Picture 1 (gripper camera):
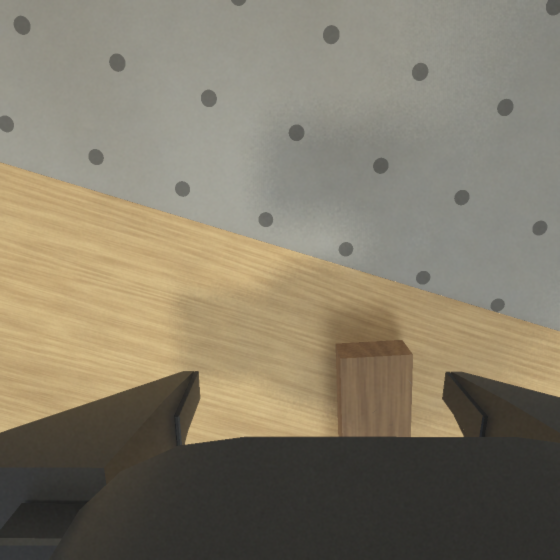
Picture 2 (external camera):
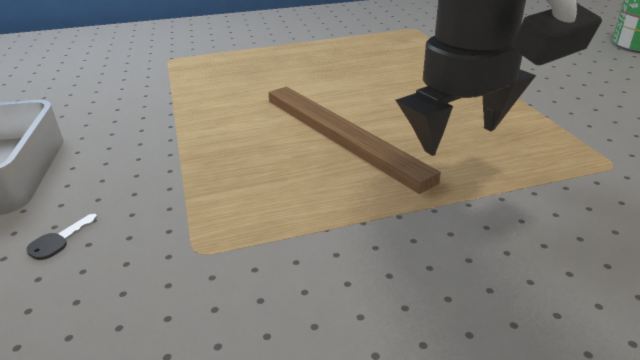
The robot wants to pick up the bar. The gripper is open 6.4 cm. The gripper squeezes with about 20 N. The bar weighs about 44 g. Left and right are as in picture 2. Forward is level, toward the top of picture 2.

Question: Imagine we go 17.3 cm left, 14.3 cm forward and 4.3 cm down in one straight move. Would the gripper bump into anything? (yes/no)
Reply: yes
